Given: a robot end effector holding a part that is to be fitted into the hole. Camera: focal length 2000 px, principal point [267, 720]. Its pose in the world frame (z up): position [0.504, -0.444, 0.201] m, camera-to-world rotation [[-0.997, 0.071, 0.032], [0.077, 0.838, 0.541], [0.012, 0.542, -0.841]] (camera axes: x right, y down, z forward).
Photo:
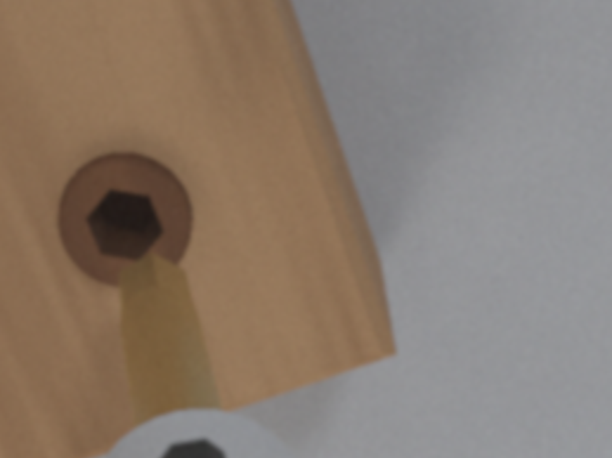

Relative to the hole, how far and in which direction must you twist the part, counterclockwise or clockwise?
Twist it 20° counterclockwise.
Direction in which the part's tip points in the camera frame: [-0.11, -0.48, 0.87]
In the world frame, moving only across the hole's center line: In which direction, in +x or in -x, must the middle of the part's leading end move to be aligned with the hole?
+x
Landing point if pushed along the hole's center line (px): [156, 246]
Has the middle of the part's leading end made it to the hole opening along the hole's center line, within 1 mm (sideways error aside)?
No
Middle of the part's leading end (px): [152, 288]
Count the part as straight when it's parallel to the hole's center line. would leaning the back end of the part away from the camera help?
yes
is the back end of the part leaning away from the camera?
no
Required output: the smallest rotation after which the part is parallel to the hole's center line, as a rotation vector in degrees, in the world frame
[-3, 6, 0]
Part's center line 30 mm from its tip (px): [177, 413]
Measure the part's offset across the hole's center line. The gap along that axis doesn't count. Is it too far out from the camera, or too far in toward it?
Too far out from the camera, 1.5 mm.
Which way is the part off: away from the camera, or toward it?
away
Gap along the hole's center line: 10.5 mm
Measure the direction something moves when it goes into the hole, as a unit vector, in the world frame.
[0.00, 0.00, -1.00]
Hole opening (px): [124, 225]
